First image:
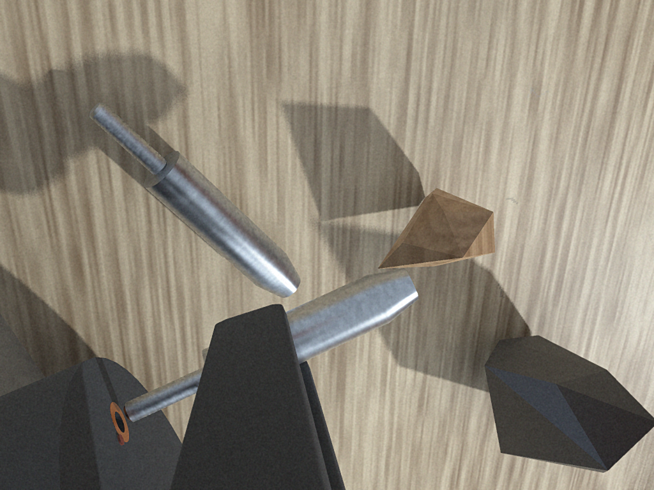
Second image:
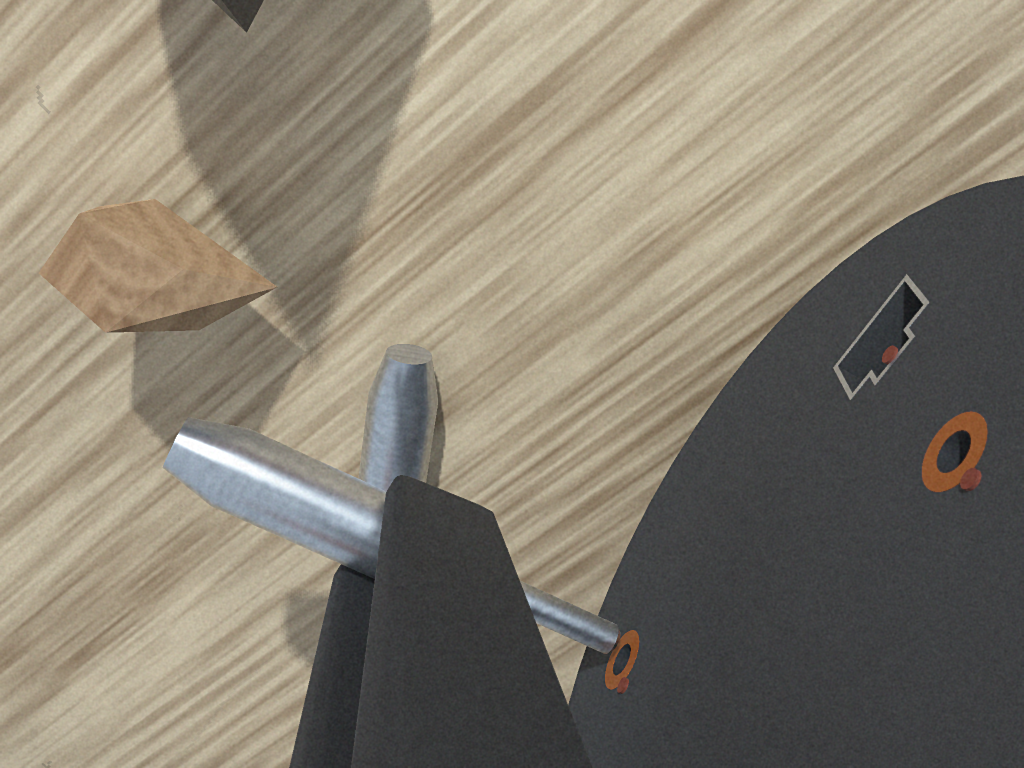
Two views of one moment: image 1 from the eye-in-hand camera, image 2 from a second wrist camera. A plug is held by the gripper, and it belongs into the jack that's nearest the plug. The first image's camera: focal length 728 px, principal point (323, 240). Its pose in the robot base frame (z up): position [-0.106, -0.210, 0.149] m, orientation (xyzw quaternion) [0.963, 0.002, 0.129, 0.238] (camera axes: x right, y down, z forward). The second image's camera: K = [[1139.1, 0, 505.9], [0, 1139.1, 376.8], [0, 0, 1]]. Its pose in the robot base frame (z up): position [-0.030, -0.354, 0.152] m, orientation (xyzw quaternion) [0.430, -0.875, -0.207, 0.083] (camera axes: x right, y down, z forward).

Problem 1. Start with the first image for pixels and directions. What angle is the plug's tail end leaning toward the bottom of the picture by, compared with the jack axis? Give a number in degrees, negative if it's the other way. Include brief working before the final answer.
Tip at (127, 413)
50 mm back along its center line: (365, 304)
If it were straight, that would be at (367, 311)
The difference has a component of 6.8 px toward the top of the picture
At about 5.17 px/mm, that's 6.8 / 5.17 = 1.3 mm
Its tail end leans asin(1.3 / 50) = 1° that way, so its tip points toward the bottom of the picture
Answer: -1

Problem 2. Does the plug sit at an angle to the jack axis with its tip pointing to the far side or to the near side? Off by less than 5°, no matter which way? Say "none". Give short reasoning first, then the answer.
If it were straight, the plug would be seen about 75° from end-on
It's seen about 73° from end-on
Its tail end leans 75 - 73 = 2° to the near side, so its tip points to the far side
Answer: none

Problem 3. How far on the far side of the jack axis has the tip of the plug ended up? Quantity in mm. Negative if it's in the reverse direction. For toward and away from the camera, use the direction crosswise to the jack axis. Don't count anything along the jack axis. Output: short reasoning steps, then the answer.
The first image: tip at (127, 413), jack at (119, 422)
The second image: tip at (614, 641), jack at (622, 659)
Let g be the gap along the axis, d the offset away from the first image's camera, and s the offset downward in the first image
s ≈ -0.9 mm
In the first image it looks 1.8 mm out along the axis: 0.96 g + 0.27 d = 1.8
In the second image it looks -1.7 mm across the axis (down is positive): -0.95 d - 0.32 s = -1.7
Solving: g = 1.3 mm, d = 2.1 mm
Answer: 2.1
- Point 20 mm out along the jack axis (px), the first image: (218, 379)
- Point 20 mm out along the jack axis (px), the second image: (483, 592)
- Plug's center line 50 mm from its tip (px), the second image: (252, 477)
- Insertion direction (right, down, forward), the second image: [0.87, 0.46, 0.19]
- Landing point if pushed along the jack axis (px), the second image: (623, 645)
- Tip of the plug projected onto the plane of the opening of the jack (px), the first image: (120, 416)

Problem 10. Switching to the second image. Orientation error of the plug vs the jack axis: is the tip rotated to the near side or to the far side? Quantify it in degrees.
Near side, 1°

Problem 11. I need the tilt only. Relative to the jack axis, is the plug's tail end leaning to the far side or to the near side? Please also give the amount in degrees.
Far side, 1°
